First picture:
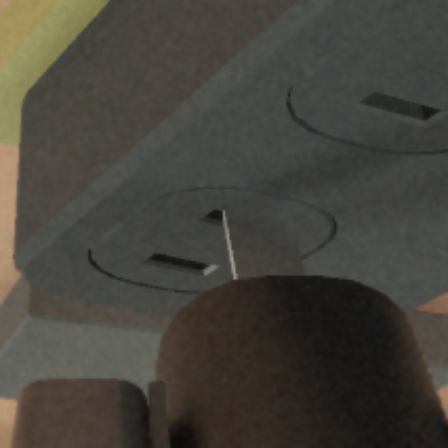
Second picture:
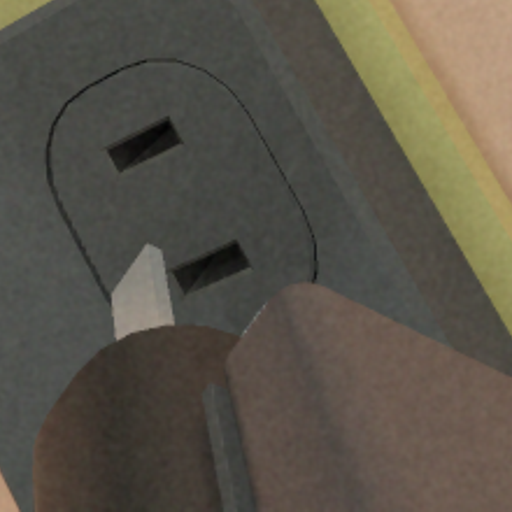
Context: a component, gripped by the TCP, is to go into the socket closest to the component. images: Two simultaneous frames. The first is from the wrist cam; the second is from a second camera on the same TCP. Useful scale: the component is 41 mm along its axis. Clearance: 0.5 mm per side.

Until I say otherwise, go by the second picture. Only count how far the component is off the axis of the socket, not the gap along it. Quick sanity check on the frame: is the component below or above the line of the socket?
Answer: Below

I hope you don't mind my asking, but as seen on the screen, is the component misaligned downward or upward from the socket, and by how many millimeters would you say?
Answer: Downward, 6.3 mm

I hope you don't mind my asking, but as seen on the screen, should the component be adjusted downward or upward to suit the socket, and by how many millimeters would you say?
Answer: Upward, 6.3 mm

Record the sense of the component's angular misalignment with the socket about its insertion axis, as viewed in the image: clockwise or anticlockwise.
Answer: anticlockwise

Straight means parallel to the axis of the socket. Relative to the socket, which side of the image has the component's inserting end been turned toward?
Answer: Left

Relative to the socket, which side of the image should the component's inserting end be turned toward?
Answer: Right

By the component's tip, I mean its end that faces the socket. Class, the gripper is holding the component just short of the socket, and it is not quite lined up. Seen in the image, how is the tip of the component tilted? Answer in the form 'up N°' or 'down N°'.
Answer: up 16.0°

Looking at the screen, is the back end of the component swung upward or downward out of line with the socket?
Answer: downward

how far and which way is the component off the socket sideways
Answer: 3.3 mm right
